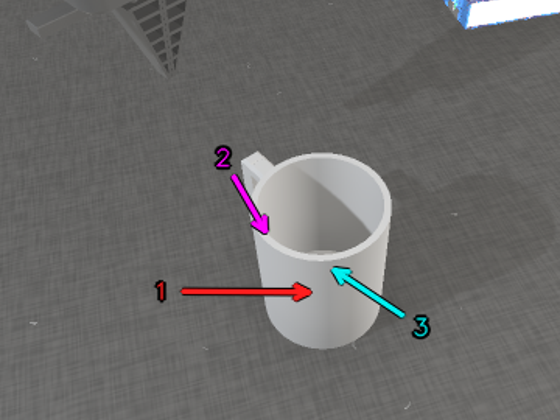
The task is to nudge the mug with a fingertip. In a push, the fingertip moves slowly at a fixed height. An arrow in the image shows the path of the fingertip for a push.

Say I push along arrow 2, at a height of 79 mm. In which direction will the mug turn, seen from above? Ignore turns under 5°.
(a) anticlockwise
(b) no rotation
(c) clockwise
a
